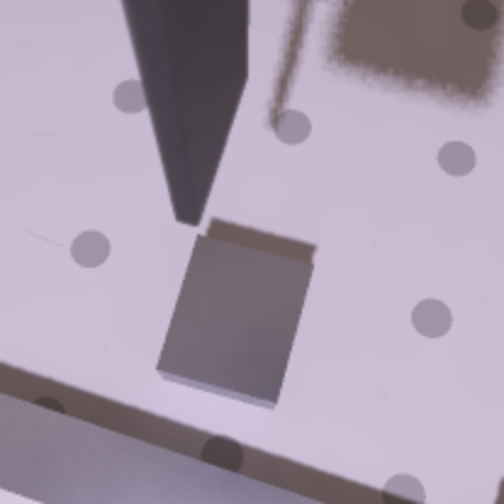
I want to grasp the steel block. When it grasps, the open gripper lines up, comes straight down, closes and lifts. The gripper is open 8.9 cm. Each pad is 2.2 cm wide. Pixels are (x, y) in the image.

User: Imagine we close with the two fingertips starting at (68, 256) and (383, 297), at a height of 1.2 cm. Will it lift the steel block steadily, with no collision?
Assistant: Yes.
